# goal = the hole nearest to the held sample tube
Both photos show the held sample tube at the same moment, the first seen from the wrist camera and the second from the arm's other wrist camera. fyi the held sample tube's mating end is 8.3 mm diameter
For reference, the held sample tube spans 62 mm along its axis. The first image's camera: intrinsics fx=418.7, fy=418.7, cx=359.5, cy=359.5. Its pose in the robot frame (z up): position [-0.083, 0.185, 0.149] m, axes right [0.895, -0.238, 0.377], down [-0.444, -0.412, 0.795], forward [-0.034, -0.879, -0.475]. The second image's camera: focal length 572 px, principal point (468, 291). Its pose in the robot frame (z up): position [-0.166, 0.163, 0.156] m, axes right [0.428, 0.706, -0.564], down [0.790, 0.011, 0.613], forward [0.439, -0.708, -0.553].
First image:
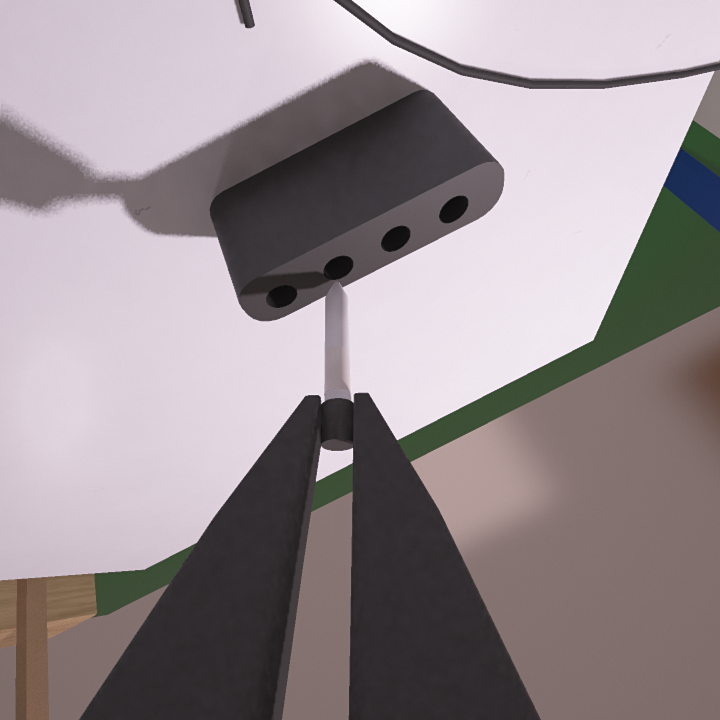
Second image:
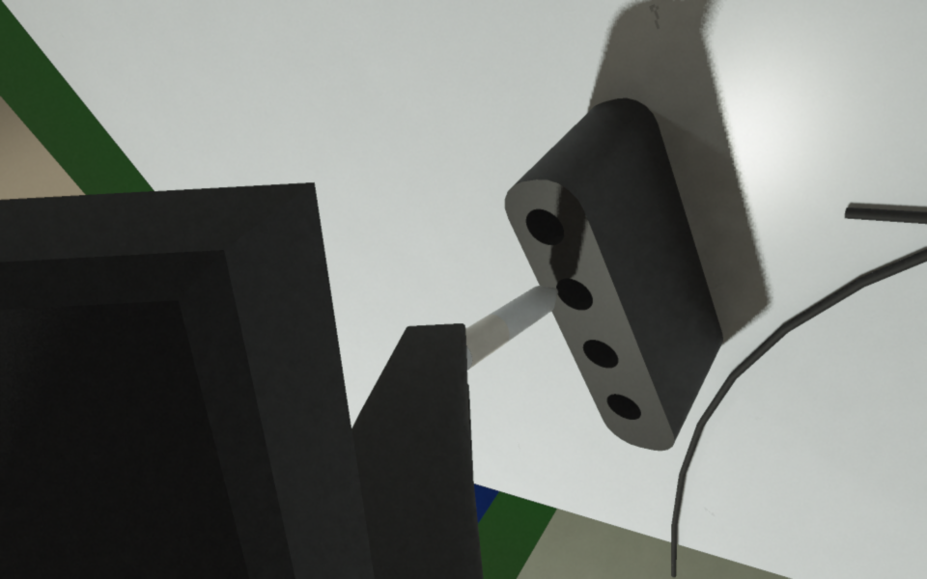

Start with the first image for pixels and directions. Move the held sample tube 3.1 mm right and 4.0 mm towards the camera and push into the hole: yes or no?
No. Swing the held sample tube's rear end 19.0 degrees right and 6.4 degrees away from the camera, pivoting on its tip. Then make that move, and slide it straight in.
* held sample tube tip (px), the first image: (336, 283)
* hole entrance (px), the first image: (338, 268)
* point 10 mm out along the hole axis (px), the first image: (348, 288)
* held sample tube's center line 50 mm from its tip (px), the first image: (337, 407)
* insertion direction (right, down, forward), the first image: [-0.38, -0.80, 0.47]
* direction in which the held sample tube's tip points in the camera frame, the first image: [-0.04, -0.85, 0.53]
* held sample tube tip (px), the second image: (554, 291)
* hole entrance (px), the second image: (574, 294)
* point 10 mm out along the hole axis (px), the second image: (557, 316)
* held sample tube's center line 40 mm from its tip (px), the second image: (472, 345)
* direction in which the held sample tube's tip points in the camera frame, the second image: [0.60, -0.32, 0.74]
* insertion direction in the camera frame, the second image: [0.56, -0.61, 0.55]
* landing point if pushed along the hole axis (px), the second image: (558, 286)
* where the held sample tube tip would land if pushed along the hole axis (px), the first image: (334, 278)

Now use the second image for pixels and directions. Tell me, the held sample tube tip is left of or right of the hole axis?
left
